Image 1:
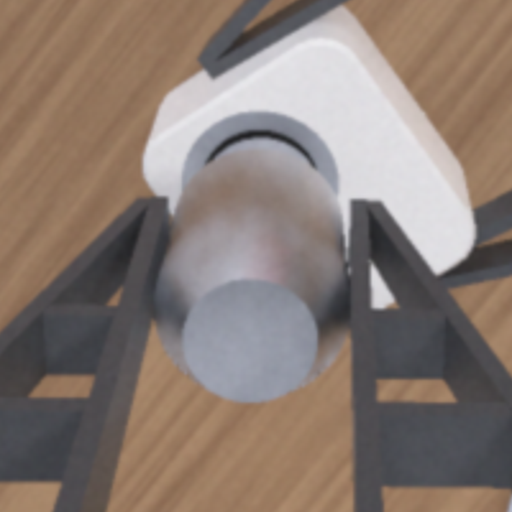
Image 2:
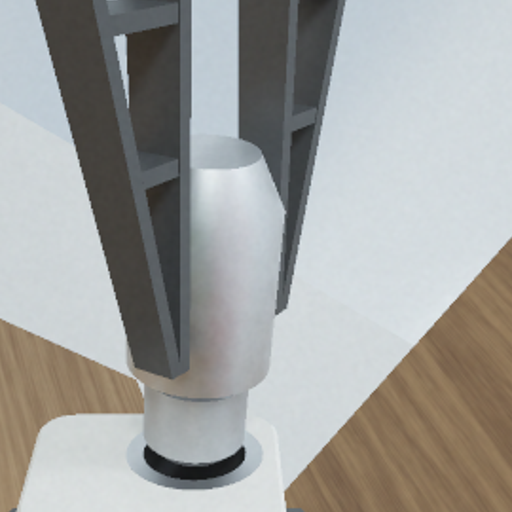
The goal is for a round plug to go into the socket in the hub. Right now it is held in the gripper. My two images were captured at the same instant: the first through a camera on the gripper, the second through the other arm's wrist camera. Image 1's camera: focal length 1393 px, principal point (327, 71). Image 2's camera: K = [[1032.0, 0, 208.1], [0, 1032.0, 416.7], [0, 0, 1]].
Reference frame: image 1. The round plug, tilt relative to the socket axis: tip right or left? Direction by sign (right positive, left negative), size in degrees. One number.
-1
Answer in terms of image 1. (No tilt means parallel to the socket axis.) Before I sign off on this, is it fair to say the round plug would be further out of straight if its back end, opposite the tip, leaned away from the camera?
No
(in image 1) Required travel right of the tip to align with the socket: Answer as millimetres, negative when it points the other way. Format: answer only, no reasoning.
-0.2
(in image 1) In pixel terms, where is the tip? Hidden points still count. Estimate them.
(261, 188)
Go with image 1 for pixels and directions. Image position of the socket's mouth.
(260, 184)
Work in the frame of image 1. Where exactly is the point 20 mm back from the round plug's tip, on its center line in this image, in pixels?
(256, 250)
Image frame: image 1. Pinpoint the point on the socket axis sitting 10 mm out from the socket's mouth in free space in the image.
(255, 219)
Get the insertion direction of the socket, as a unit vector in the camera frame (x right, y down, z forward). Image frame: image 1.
[0.01, -0.33, 0.94]
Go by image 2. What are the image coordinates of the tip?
(193, 445)
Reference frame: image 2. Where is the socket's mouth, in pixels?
(194, 452)
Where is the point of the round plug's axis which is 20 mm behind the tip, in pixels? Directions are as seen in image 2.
(200, 320)
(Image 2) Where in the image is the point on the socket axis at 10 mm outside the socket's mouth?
(194, 390)
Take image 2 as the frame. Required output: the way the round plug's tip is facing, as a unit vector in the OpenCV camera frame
[-0.05, 0.83, 0.55]
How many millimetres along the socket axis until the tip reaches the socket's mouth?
1.2 mm
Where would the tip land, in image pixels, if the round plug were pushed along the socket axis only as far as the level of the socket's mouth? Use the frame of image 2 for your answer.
(193, 453)
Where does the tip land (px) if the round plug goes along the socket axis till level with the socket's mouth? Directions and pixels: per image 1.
(261, 184)
